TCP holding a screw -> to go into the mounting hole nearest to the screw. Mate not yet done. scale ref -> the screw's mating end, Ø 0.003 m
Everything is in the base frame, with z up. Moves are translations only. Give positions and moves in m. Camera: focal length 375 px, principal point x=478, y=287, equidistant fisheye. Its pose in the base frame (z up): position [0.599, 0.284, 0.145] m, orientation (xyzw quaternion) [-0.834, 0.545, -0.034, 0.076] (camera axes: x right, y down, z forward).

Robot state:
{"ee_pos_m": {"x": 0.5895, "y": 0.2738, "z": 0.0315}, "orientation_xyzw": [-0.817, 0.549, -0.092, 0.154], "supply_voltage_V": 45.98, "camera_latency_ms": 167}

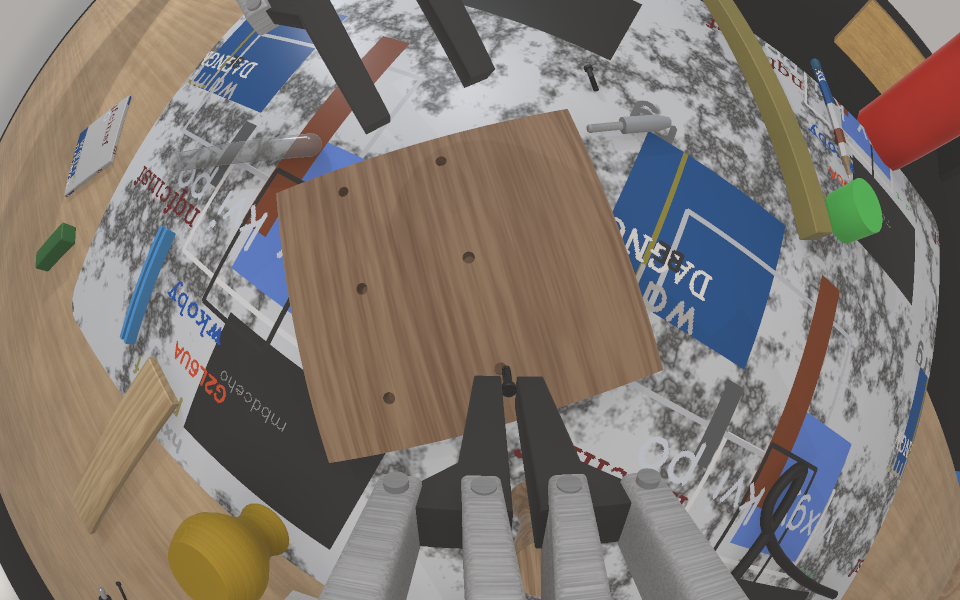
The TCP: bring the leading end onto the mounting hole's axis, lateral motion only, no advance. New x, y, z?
{"x": 0.5888, "y": 0.2754, "z": 0.0315}
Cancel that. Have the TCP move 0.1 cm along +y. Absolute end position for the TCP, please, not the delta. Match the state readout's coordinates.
{"x": 0.5895, "y": 0.2748, "z": 0.0315}
